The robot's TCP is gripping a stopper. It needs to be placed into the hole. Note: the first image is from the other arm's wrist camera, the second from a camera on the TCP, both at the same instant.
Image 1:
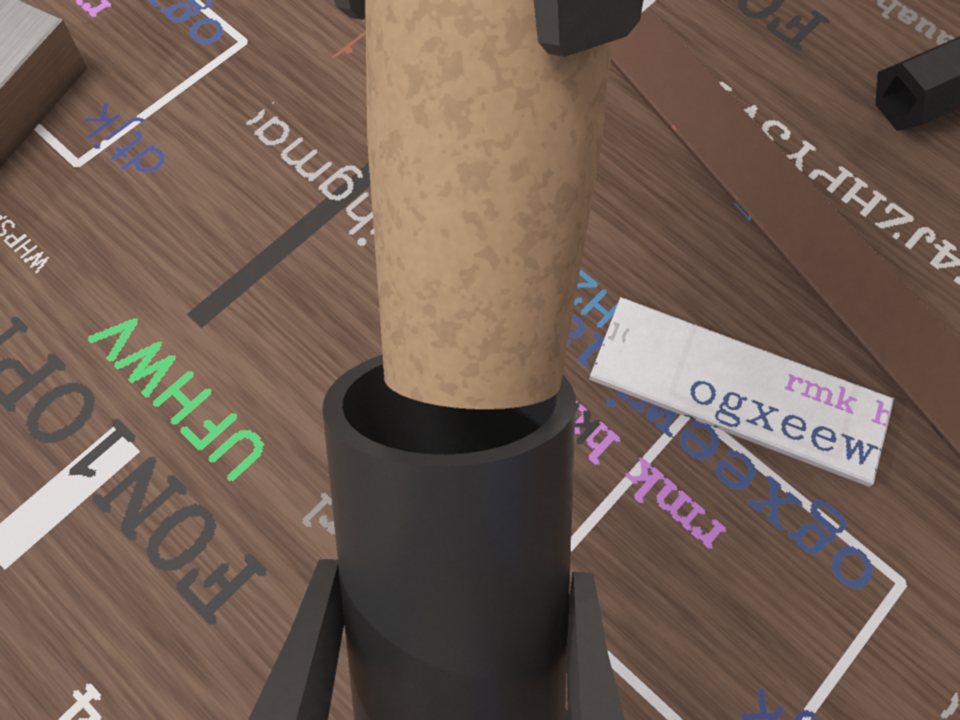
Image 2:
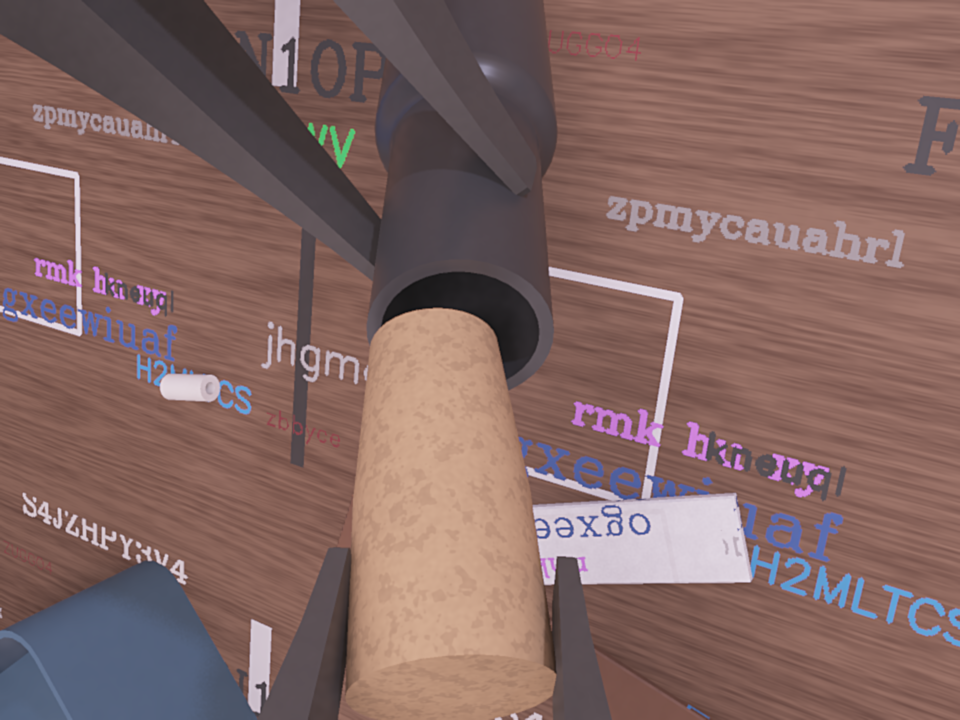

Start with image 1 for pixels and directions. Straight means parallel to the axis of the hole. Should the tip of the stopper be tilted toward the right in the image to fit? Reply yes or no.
yes

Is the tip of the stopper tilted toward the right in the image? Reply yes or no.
no

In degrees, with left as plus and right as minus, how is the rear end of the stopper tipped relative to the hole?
-4.0°

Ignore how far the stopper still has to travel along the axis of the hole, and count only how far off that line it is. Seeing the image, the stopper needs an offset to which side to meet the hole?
The left

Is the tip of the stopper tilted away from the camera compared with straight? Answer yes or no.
no

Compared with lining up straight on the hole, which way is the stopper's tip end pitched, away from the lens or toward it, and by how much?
Toward the lens, 10.3°

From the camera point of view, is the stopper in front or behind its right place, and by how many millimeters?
In front, 2.4 mm
